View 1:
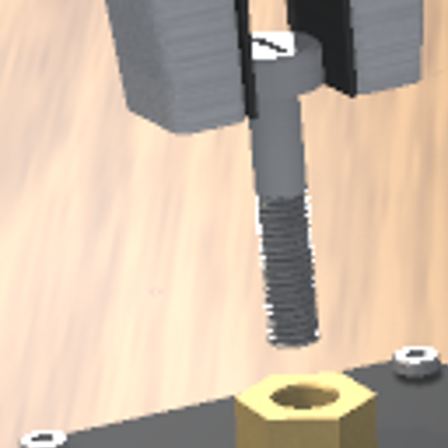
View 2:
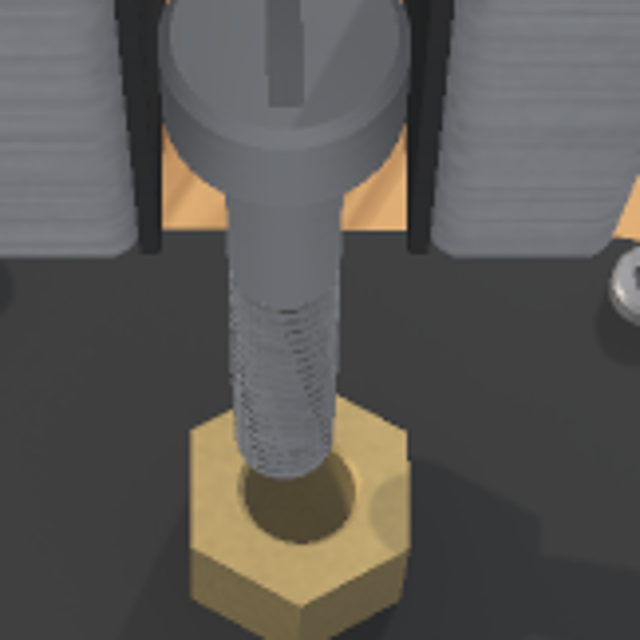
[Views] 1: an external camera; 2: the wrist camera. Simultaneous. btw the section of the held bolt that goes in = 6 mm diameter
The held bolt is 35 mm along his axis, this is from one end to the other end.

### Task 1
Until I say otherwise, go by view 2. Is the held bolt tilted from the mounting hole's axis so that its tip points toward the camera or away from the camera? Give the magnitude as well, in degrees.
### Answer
toward, 3.0°
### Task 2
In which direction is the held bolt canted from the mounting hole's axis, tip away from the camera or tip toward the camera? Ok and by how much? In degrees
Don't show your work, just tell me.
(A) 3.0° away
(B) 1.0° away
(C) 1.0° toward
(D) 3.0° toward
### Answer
D
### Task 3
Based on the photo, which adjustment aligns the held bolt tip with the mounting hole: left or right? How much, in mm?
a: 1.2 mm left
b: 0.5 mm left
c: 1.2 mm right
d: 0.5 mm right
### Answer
c
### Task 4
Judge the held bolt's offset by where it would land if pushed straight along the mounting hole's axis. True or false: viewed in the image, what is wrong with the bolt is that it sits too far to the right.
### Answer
False
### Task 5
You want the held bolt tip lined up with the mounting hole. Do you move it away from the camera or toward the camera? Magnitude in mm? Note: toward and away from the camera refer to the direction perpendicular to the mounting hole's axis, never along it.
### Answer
away, 0.1 mm
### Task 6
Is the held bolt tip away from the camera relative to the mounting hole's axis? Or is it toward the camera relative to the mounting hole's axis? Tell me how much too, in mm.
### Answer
toward, 0.1 mm
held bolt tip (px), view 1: (294, 340)
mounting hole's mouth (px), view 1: (305, 396)
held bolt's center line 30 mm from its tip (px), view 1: (272, 84)
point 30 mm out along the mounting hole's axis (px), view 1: (296, 144)
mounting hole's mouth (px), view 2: (299, 489)
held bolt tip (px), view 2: (284, 436)
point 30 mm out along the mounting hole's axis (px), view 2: (320, 217)
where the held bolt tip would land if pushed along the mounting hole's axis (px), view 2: (281, 489)
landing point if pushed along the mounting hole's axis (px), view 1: (296, 398)
